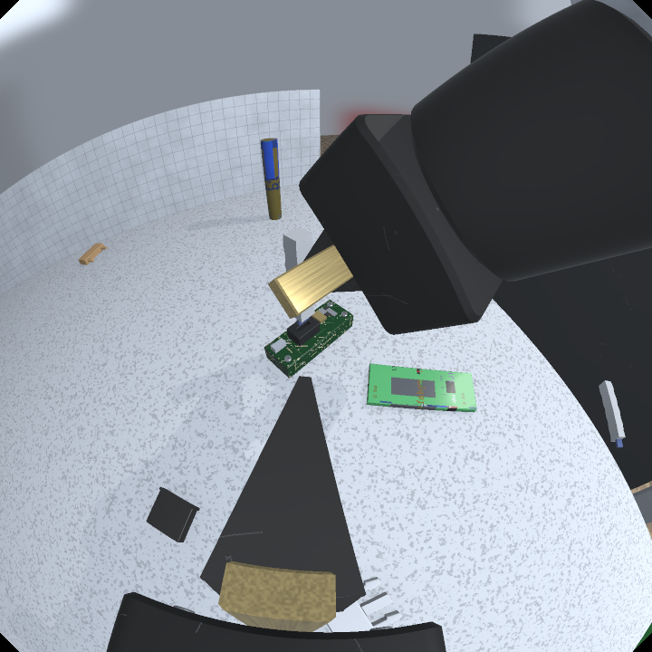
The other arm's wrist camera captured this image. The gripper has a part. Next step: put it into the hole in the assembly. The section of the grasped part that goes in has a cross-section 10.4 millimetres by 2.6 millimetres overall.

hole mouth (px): (303, 325)
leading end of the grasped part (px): (303, 321)
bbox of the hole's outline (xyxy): [297, 321, 309, 330]
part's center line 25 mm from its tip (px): (301, 296)
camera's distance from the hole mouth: 20.8 cm
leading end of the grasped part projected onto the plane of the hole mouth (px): (303, 325)
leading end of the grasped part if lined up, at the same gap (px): (303, 321)

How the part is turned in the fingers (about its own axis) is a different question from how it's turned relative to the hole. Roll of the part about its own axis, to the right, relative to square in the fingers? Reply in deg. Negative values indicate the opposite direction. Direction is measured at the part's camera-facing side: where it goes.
0.0

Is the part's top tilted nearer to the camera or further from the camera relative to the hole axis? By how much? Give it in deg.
0.0°
